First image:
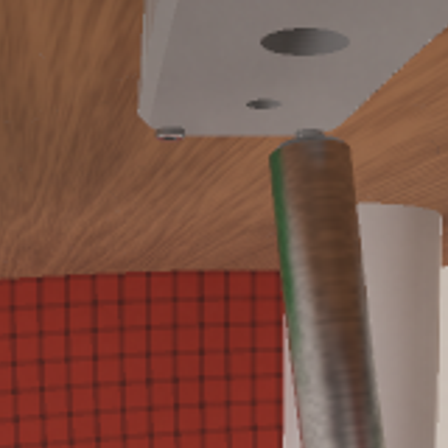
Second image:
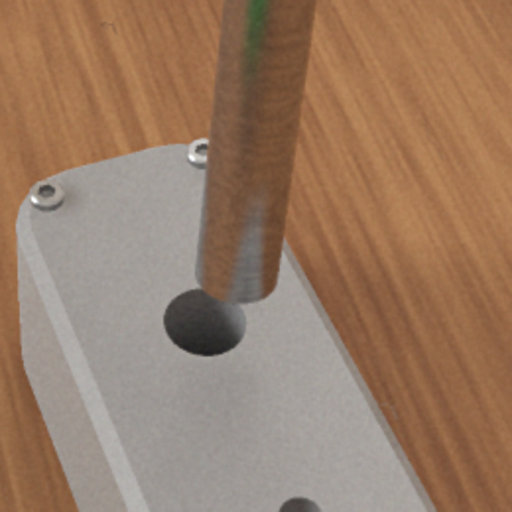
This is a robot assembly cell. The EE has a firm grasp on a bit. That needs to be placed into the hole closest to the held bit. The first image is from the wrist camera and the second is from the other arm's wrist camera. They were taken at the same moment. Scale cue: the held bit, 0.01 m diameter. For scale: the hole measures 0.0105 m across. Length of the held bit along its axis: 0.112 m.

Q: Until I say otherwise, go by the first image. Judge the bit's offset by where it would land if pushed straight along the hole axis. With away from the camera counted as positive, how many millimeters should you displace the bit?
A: -4.3 mm
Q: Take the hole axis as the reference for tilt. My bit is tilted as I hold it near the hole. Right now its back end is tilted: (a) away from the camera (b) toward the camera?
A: b
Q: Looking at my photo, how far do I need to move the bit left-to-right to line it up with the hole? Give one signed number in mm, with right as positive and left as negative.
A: -0.9 mm
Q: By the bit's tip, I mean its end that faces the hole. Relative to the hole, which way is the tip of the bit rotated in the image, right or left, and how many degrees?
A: Left, 7 degrees
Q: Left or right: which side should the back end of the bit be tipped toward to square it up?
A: Left
